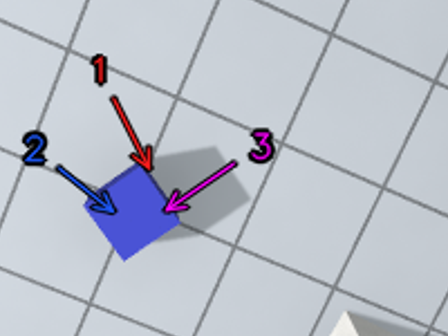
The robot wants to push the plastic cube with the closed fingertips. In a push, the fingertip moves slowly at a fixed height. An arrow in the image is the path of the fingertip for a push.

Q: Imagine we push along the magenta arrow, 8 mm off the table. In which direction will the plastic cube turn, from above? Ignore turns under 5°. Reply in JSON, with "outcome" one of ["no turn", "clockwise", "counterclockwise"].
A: {"outcome": "clockwise"}

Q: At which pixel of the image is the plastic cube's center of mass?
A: (132, 208)

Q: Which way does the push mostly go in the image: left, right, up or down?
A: left

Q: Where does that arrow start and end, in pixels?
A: From (234, 163) to (166, 209)
